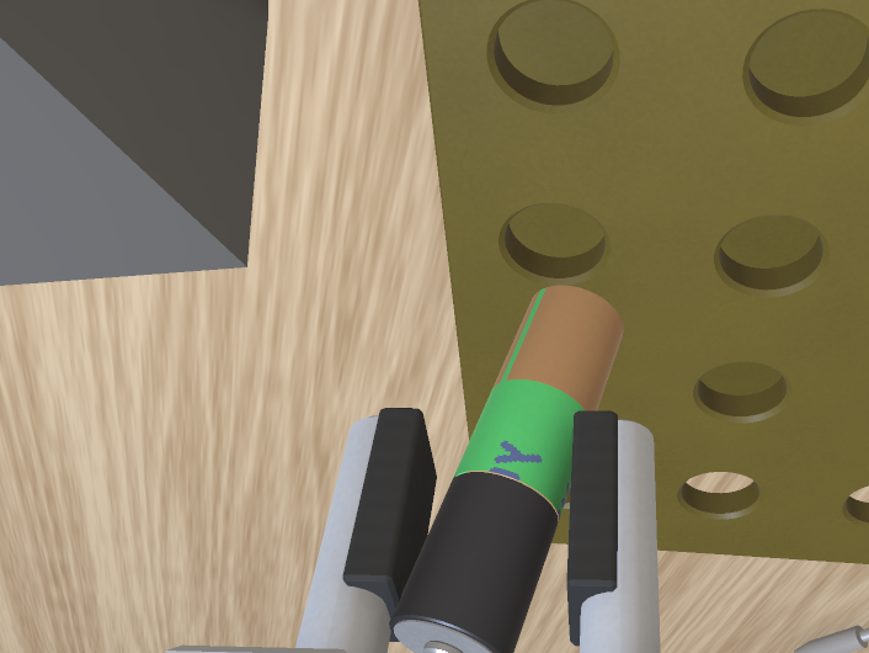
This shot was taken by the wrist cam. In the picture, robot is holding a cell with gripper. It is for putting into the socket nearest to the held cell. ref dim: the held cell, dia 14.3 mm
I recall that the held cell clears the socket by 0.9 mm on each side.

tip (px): [577, 317]
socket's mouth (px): [554, 246]
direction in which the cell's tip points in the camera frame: [0.29, -0.70, 0.65]
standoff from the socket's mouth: 15 mm
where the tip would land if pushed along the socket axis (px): [583, 248]
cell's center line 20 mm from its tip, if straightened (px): [567, 429]

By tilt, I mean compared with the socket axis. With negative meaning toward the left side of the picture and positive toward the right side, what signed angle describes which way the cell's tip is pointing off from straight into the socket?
+13°

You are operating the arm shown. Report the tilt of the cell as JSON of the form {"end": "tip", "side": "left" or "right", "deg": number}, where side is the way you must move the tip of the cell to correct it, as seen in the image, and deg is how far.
{"end": "tip", "side": "left", "deg": 13}

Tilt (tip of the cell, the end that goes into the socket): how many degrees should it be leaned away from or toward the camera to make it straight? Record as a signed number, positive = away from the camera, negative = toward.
5°

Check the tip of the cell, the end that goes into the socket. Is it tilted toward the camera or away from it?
Toward the camera
